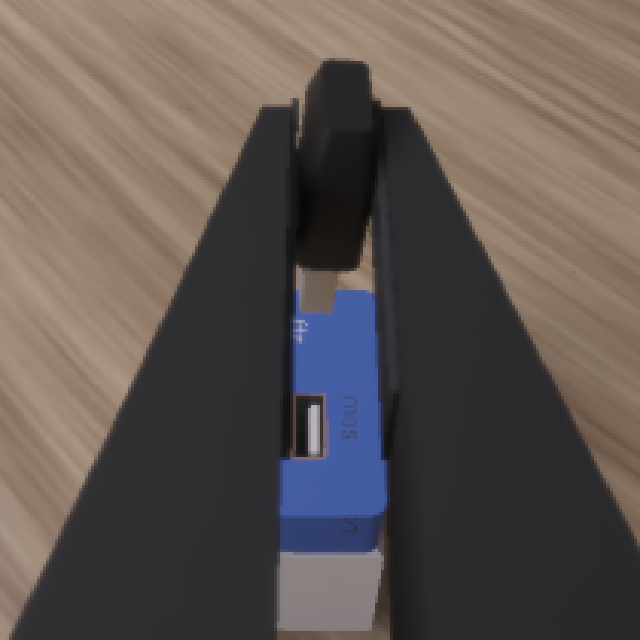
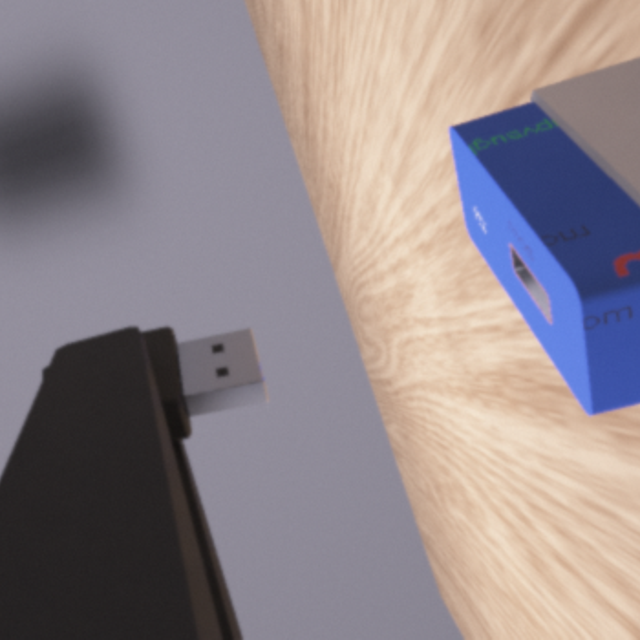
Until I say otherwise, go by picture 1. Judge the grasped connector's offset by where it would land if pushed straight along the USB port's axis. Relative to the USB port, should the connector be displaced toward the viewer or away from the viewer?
Away from the viewer
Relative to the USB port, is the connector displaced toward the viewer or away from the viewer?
Toward the viewer
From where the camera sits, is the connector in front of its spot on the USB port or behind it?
in front
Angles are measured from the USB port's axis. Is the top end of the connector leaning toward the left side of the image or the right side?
Right side
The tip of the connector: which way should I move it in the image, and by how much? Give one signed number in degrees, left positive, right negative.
-5°
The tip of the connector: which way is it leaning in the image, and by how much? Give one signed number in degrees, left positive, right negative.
5°
